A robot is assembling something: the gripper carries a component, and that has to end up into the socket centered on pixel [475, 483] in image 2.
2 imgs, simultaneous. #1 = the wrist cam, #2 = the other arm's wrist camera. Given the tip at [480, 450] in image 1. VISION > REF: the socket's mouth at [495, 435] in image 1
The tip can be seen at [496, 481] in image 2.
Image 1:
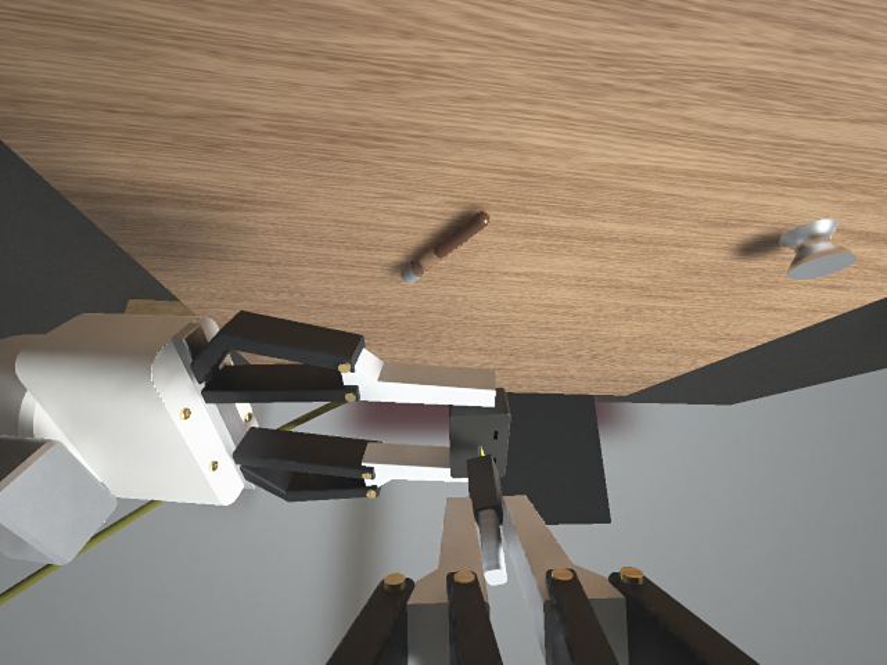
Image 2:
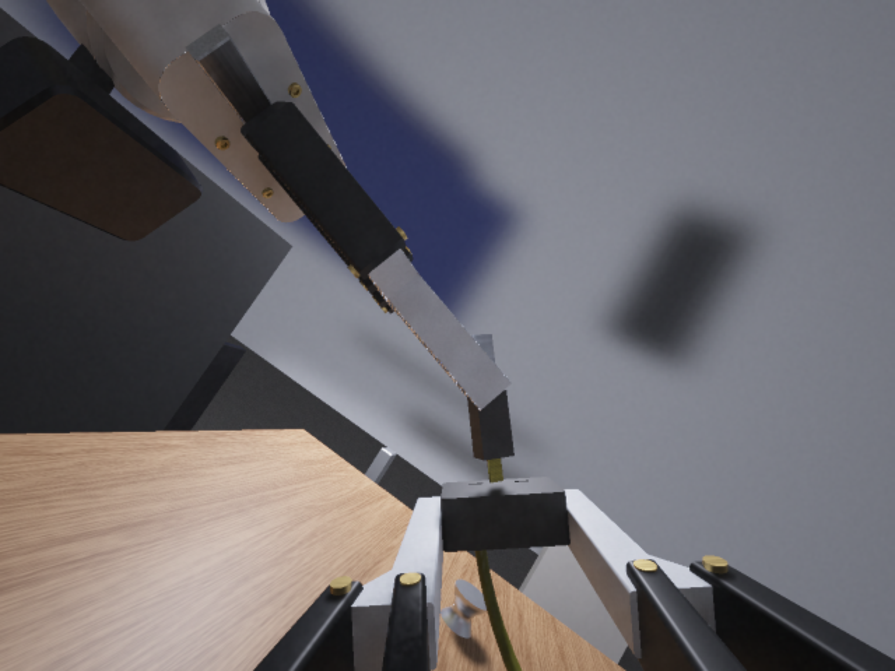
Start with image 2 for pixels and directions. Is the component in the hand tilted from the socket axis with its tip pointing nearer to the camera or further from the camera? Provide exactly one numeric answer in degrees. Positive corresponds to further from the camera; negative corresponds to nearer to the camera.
0
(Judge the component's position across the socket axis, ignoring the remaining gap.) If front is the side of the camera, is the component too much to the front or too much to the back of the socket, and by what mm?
Too much to the front, 5.8 mm.
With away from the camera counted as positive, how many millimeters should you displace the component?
5.8 mm
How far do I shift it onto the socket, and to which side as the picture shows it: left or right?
7.5 mm to the left
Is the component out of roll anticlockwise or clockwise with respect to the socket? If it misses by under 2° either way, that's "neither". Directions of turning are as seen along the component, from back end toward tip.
anticlockwise
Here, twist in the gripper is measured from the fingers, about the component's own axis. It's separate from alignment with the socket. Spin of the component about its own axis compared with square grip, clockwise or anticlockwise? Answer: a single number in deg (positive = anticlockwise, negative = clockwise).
18
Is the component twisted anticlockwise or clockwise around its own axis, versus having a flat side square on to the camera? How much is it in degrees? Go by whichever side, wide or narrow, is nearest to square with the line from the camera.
Unclear from this view: somewhere between 9° anticlockwise and 52° anticlockwise. I'd look again from closer, or from another side.
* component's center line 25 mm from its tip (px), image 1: [486, 501]
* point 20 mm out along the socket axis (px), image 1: [502, 475]
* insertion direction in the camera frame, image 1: [-0.02, -0.55, 0.83]
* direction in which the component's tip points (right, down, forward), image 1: [-0.01, -0.52, 0.86]
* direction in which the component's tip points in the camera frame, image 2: [0.10, 0.98, -0.14]
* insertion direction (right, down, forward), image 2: [0.06, 0.99, -0.15]
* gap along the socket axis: 1.6 mm
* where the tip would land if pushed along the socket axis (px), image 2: [496, 486]
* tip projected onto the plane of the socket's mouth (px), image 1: [480, 447]
